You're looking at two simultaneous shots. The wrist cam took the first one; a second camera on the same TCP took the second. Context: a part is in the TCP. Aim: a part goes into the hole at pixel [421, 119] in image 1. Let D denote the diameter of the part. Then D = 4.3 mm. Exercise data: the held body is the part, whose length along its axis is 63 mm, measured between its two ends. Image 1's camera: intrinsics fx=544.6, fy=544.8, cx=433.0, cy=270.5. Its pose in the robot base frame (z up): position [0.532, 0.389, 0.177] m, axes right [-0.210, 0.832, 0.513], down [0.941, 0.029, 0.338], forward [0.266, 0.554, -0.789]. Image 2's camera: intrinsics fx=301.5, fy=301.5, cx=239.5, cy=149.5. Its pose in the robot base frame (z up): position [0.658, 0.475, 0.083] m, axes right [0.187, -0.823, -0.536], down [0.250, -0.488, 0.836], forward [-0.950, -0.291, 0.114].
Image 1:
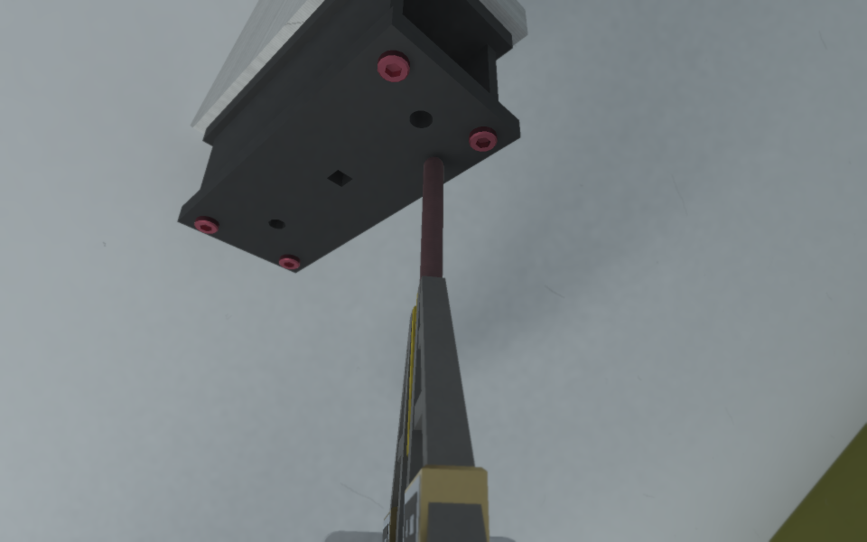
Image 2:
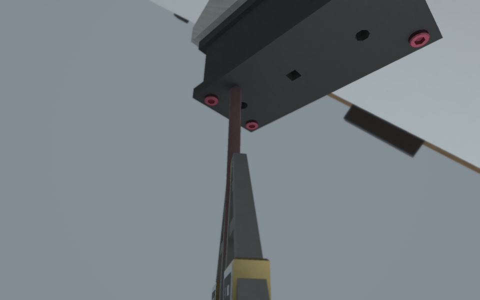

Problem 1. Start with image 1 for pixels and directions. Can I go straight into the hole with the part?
Not yet. Shift the part 2.9 mm left and 11.2 mm to the near side. Then guide it straight in.
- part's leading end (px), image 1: [433, 159]
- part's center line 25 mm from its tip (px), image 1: [431, 258]
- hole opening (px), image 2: [242, 105]
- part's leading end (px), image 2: [235, 87]
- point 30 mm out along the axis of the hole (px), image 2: [241, 169]
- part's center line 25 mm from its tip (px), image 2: [234, 142]
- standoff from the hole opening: 0.2 mm
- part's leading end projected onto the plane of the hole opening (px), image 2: [235, 87]
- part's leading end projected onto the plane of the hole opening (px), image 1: [433, 158]

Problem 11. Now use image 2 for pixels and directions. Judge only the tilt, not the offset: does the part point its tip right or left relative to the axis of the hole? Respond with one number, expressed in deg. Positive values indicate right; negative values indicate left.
0
